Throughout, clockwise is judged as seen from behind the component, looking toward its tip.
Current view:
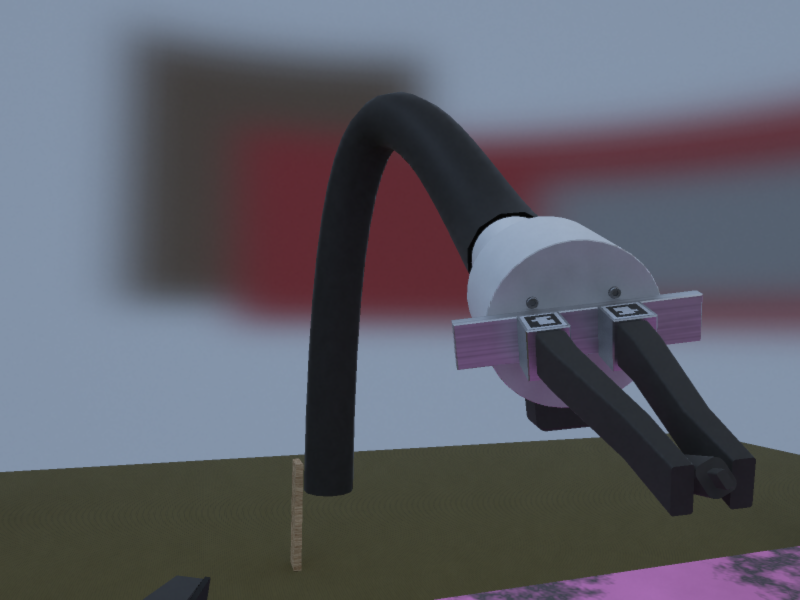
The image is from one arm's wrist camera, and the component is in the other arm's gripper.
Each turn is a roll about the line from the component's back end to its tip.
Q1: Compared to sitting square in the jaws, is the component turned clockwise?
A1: yes
